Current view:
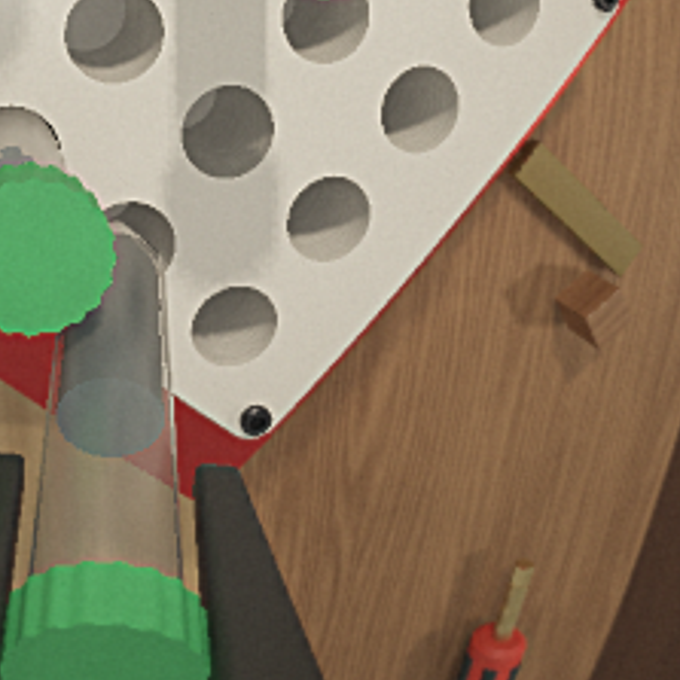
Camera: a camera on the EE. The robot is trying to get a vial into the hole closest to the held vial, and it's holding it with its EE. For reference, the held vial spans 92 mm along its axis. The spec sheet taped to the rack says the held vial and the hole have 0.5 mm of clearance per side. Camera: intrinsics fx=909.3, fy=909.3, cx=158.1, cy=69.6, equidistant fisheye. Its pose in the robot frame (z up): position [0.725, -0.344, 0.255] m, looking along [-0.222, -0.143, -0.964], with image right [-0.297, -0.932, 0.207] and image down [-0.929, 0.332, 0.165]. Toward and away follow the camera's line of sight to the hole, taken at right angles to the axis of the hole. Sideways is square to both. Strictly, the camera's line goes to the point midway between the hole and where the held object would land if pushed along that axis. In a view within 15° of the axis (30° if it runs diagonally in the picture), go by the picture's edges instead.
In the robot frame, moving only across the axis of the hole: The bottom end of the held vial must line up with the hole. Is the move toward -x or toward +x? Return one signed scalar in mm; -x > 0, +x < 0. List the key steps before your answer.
Move to the right ≈ 0.8 mm, along [0.11, -0.99, 0.00]
Move further from the camera ≈ 5.5 mm, along [-0.99, -0.11, 0.00]
x: 0.8 × 0.11 + 5.5 × -0.99 = -5.4 mm
So: +5.4

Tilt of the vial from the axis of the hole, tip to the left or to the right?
right

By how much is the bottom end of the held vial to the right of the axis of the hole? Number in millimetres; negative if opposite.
-0.8

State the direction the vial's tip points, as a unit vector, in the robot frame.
[0.11, -0.22, -0.97]

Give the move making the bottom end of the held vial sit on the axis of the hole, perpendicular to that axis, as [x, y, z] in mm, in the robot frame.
[-5.4, -1.4, 0.0]

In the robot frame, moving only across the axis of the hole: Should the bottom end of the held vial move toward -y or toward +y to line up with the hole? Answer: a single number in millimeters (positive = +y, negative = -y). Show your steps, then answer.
Move to the right ≈ 0.8 mm, along [0.11, -0.99, 0.00]
Move further from the camera ≈ 5.5 mm, along [-0.99, -0.11, 0.00]
y: 0.8 × -0.99 + 5.5 × -0.11 = -1.4 mm
So: -1.4

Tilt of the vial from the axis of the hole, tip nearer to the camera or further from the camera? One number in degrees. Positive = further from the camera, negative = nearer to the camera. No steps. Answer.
-5

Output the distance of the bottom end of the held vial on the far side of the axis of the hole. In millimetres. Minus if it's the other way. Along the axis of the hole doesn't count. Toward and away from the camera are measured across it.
-5.5

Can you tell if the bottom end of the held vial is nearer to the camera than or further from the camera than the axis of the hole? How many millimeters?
nearer, 5.5 mm

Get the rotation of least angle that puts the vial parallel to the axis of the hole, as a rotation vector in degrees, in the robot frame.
[13, 6, 0]

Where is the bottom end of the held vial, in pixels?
(116, 231)

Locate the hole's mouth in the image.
(128, 247)

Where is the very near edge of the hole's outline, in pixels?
(108, 206)

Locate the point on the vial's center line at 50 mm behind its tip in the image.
(110, 414)

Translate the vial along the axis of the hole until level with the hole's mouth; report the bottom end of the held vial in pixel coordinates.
(112, 224)

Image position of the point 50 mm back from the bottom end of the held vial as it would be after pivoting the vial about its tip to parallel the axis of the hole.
(179, 357)

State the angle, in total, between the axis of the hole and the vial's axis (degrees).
14 degrees
